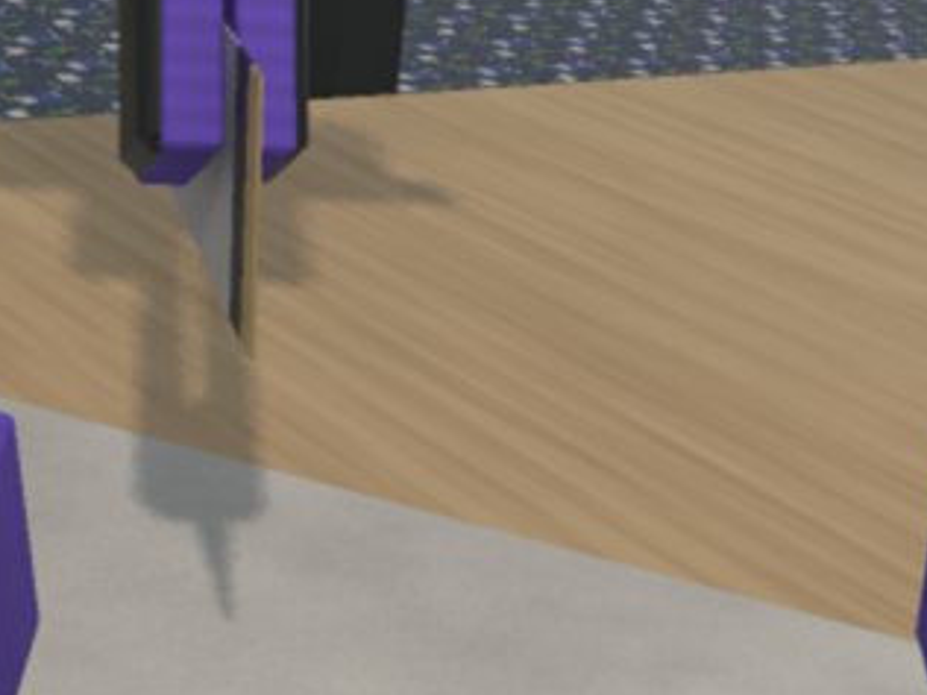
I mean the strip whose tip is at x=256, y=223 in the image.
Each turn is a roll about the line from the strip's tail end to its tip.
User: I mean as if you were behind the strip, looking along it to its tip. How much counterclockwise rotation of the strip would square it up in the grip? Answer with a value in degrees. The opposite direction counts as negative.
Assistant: 3
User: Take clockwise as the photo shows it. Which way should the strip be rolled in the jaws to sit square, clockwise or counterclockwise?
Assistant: Clockwise
